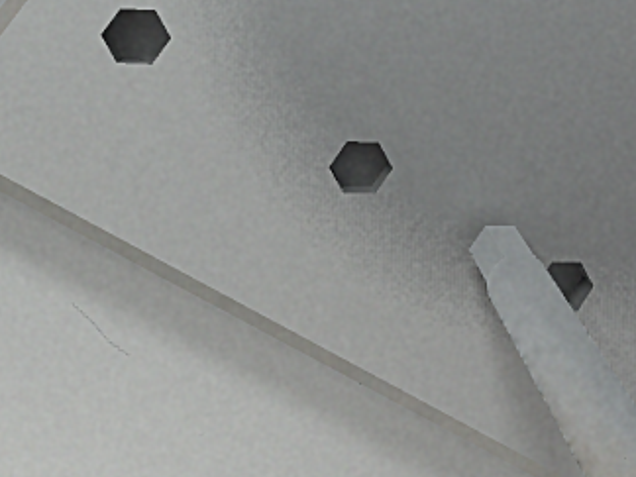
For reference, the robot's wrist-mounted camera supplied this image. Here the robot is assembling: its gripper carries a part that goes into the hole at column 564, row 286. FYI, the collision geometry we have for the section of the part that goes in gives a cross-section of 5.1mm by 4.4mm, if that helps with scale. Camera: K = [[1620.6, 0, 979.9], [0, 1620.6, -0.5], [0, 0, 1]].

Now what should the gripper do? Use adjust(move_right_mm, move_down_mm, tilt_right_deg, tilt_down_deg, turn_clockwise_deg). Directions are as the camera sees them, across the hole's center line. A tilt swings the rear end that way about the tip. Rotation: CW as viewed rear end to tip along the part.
adjust(6.4, 4.4, -3, -8, 0)
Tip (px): [497, 248]
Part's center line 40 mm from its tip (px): [596, 416]

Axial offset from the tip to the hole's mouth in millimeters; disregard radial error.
Unclear from nearly end-on: about 0 to 11 mm. A look from the side would settle it.
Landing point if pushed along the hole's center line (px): [494, 244]
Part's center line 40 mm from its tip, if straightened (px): [566, 337]
